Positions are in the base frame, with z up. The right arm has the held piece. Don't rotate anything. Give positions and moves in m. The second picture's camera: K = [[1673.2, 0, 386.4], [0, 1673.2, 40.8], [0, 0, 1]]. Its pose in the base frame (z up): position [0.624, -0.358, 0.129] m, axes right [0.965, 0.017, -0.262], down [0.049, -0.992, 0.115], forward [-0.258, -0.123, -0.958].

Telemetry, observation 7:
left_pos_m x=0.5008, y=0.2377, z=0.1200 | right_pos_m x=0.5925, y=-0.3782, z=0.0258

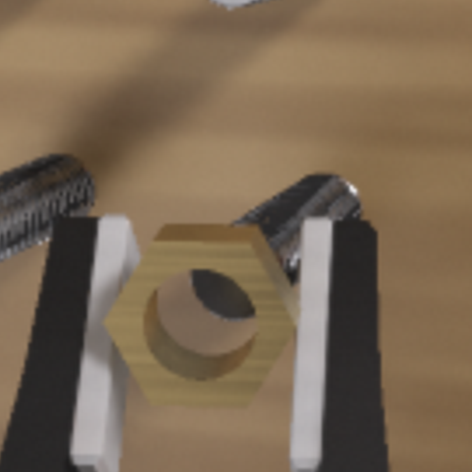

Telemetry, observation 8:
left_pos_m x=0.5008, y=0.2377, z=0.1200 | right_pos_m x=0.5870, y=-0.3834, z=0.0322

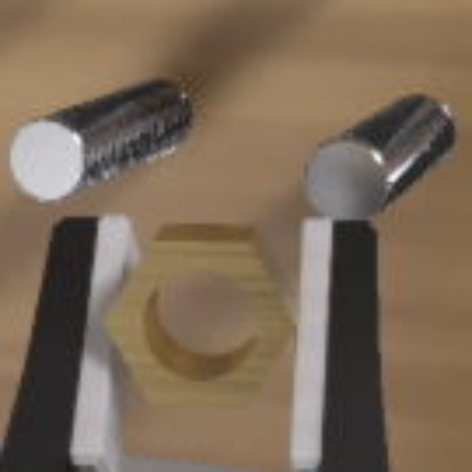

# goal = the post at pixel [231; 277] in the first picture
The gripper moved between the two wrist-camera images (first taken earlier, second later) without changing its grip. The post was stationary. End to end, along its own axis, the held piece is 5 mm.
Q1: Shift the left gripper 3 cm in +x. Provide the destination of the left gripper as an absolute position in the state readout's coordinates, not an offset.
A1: x=0.5308, y=0.2377, z=0.1200
